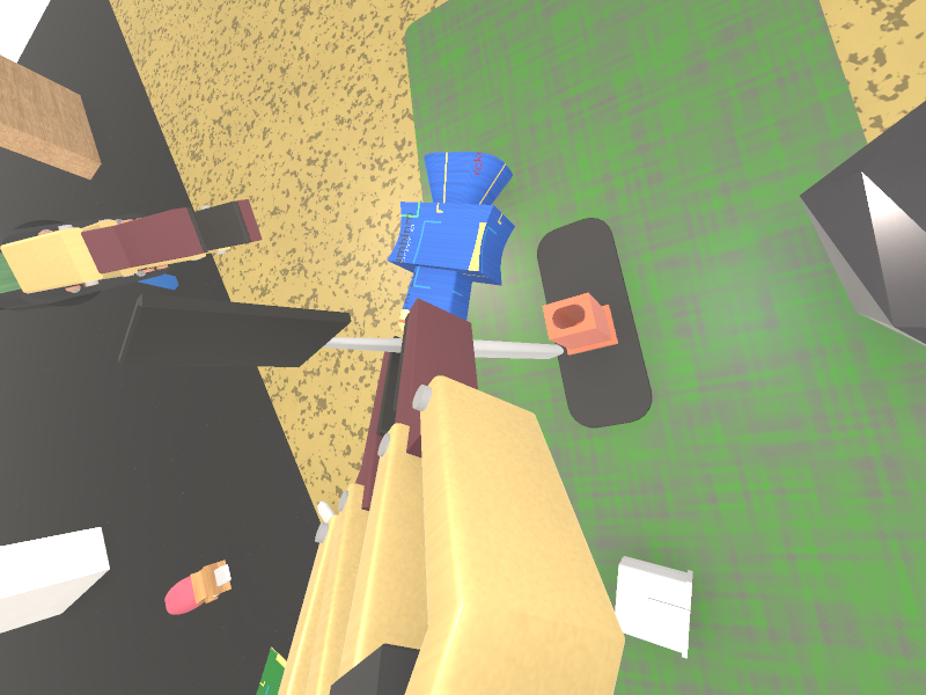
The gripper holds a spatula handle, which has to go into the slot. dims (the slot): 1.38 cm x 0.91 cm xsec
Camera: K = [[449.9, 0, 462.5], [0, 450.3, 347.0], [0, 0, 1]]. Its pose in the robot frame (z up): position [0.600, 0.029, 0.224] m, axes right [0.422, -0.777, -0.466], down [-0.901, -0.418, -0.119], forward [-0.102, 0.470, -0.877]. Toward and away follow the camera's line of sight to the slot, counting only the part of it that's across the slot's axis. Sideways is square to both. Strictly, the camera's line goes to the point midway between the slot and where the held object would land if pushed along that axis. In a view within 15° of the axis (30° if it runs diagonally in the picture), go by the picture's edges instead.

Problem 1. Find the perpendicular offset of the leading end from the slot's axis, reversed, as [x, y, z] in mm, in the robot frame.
[14.9, 5.1, 0.0]
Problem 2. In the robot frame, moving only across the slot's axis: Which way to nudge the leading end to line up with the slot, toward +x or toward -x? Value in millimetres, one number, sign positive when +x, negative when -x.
14.9
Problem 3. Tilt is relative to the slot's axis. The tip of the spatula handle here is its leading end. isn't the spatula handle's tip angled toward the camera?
yes
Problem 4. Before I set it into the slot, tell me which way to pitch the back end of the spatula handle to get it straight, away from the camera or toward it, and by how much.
Toward the camera by 16°
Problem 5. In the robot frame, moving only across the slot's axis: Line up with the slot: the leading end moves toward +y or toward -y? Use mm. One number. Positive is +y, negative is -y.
5.1
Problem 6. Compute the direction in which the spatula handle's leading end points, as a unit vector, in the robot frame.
[0.22, -0.27, -0.94]
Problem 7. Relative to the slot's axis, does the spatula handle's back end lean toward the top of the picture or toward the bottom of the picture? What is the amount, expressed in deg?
13 deg down
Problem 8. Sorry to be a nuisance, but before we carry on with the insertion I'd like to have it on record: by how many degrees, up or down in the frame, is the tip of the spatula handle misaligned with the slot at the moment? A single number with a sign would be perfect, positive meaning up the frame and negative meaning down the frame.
+13°
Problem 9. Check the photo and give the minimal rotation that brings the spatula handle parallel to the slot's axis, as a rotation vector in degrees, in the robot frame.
[16, 13, 0]
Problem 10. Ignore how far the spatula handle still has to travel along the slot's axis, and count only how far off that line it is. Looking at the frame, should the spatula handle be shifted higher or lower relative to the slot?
Higher
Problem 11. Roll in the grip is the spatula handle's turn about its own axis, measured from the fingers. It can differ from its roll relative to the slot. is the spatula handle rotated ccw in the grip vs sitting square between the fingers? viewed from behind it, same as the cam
no
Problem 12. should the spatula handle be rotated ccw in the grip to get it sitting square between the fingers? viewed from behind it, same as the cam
yes
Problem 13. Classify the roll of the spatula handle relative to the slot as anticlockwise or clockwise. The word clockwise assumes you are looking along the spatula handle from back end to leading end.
anticlockwise
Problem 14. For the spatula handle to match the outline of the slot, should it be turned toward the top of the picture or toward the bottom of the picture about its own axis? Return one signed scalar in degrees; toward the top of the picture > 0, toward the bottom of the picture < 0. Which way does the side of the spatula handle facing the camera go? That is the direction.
-6
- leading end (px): (558, 352)
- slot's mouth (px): (568, 316)
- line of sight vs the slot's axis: 18 deg
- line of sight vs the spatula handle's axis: 36 deg
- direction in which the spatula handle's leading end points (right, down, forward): [0.74, 0.03, 0.67]
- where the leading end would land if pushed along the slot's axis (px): (563, 354)
